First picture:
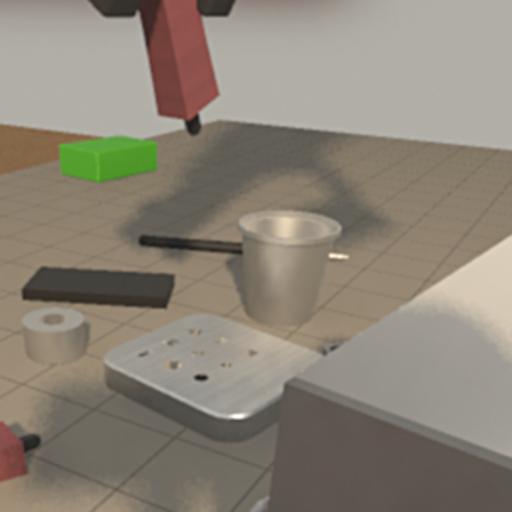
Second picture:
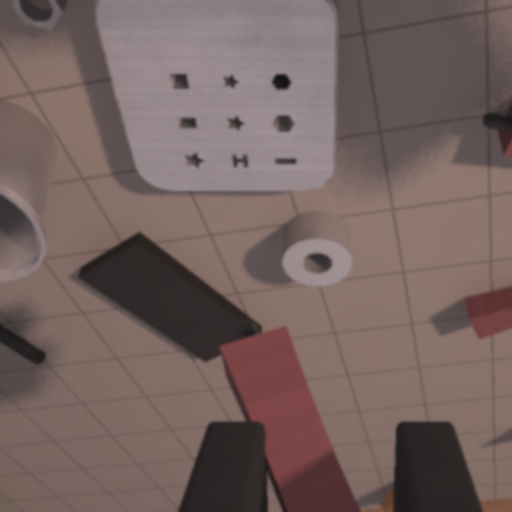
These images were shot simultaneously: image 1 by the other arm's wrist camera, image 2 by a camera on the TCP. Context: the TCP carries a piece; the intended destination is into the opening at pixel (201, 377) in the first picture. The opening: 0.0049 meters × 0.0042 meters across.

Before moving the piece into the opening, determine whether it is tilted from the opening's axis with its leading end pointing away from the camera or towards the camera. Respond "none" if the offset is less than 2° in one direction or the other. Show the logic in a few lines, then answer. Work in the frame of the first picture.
If it were straight, the piece would be seen about 81° from end-on
It's seen about 65° from end-on
Its back end leans 81 - 65 = 16° towards the camera, so its leading end points away from the camera
Answer: away
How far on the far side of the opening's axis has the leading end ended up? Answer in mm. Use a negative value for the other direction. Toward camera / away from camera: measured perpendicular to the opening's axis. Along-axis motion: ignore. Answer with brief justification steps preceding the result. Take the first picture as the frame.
The first picture: leading end at (194, 133), opening at (201, 377)
The second picture: leading end at (244, 324), opening at (281, 82)
Let g be the gap along the axis, d the offset away from the first picture's camera, and s the offset to the right in the first picture
s ≈ -4.4 mm
In the first picture it looks 60.8 mm out along the axis: 0.88 g + 0.47 d + 0.01 s = 60.8
In the second picture it looks -3.4 mm across the axis (right is positive): -0.68 d - 0.73 s = -3.4
Solving: g = 63.9 mm, d = 9.7 mm
Answer: 9.7
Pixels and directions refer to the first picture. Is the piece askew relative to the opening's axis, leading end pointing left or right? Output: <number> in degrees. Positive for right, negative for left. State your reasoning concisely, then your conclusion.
Leading end at (194, 133)
20 mm back along its center line: (176, 47)
If it were straight, that would be at (197, 39)
The difference has a component of 20.1 px left
At about 4.33 px/mm, that's 20.1 / 4.33 = 4.6 mm
Its back end leans asin(4.6 / 20) = 13° that way, so its leading end points right
Answer: 13
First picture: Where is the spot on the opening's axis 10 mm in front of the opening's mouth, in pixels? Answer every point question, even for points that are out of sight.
(202, 346)
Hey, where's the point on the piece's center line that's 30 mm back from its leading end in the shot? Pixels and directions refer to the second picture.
(299, 460)
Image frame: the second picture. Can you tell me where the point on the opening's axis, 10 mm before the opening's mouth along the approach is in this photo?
(279, 107)
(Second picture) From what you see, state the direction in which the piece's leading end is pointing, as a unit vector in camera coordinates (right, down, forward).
[-0.37, -0.72, 0.58]
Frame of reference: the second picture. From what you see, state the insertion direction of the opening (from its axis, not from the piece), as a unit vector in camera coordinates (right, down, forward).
[0.00, -0.78, 0.63]
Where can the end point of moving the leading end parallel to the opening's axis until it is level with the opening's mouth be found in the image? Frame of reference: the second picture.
(264, 117)
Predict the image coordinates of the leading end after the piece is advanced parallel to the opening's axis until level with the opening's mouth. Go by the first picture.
(187, 362)
